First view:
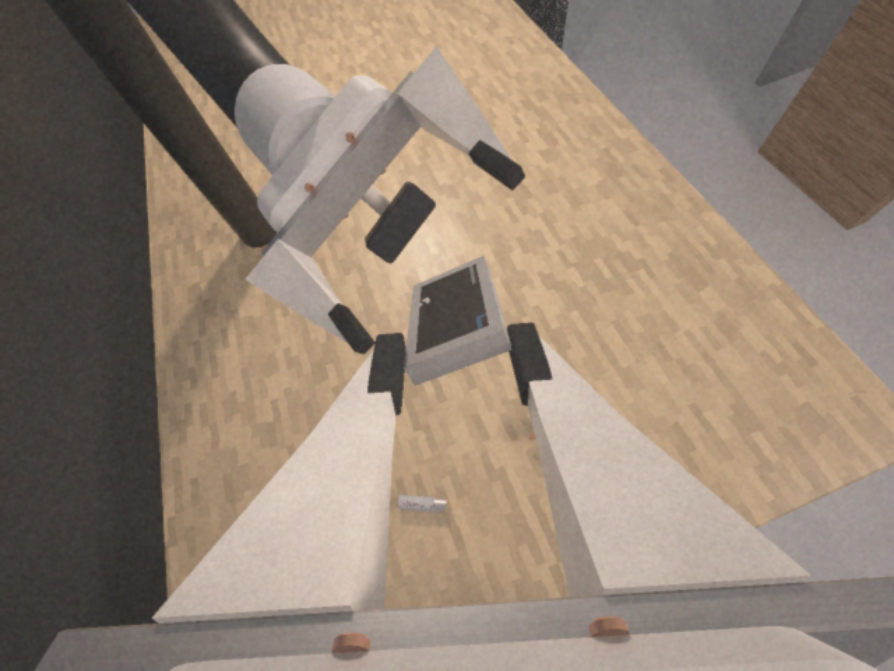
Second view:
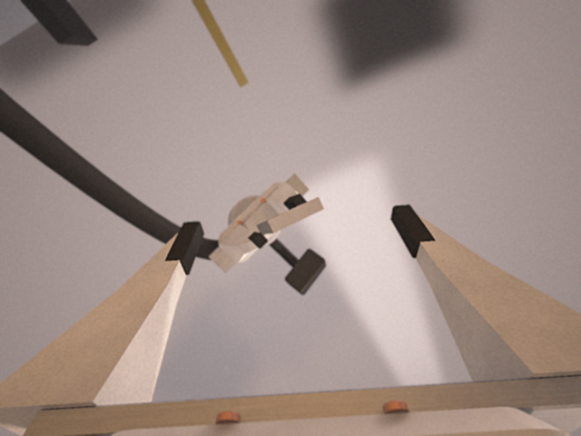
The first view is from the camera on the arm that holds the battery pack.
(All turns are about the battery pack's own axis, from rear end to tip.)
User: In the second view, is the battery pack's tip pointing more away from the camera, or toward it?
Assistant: Toward

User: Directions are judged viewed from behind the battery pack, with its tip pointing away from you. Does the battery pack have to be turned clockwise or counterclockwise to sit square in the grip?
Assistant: Clockwise

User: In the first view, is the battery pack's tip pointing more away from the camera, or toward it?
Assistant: Away

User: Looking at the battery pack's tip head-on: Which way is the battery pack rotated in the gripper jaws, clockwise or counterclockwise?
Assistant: Clockwise
